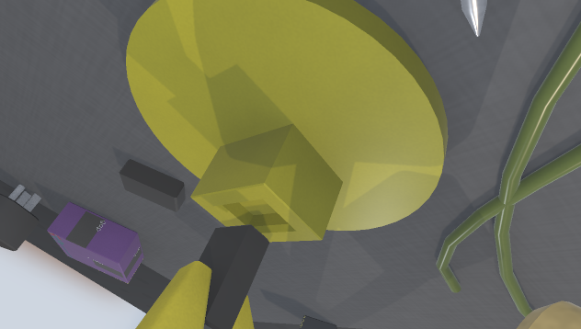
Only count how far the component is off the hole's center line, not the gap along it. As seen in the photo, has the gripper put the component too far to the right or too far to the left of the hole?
It has put it too far to the left.

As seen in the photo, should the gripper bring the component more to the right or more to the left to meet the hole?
It should bring it more to the right.

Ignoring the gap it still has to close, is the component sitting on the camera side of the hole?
No

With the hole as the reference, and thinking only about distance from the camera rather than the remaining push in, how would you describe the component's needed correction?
Closer to the camera

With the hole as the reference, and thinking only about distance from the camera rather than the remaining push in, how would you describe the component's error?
Further from the camera than the target
